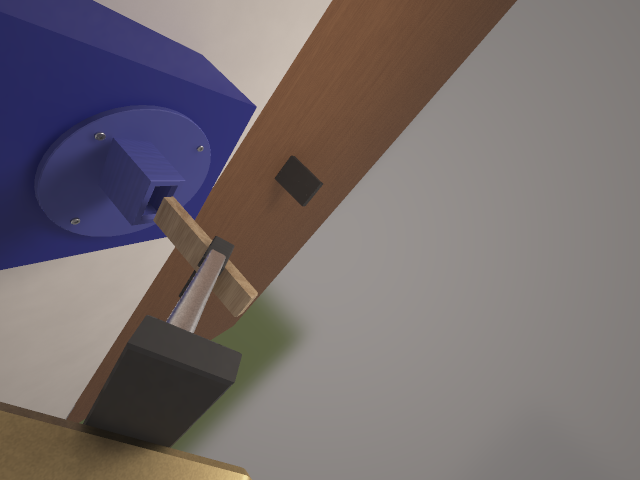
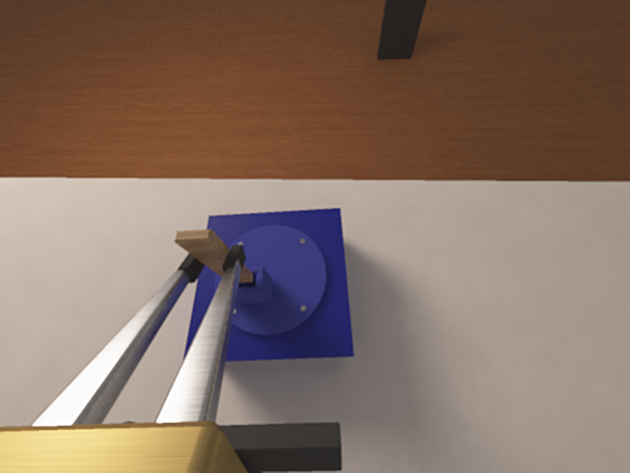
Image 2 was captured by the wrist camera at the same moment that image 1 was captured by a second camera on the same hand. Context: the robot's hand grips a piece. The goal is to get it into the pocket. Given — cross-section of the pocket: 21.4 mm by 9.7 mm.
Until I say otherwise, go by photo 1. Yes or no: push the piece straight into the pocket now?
Yes. It's lined up and straight, so slide it straight in.

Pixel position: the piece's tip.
(162, 207)

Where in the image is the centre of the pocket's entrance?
(159, 203)

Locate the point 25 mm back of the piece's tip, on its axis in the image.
(189, 238)

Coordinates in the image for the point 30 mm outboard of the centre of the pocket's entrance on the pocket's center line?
(191, 240)

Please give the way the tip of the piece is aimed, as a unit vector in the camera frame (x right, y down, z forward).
[-0.69, -0.70, 0.18]

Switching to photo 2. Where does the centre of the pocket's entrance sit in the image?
(241, 280)

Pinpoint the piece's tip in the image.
(241, 278)

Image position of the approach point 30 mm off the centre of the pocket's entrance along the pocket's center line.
(226, 267)

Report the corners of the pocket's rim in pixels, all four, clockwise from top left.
(228, 275), (255, 273), (254, 286), (226, 287)

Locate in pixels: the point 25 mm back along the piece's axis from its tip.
(229, 267)

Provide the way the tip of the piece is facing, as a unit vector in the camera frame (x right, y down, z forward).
[0.06, 0.44, 0.90]

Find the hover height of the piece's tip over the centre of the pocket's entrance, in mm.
2.9

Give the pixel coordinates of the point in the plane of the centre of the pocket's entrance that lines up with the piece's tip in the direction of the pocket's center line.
(242, 279)

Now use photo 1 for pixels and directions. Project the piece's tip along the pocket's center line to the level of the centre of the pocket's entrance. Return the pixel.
(159, 204)

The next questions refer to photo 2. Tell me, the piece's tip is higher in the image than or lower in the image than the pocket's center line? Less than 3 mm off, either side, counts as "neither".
neither
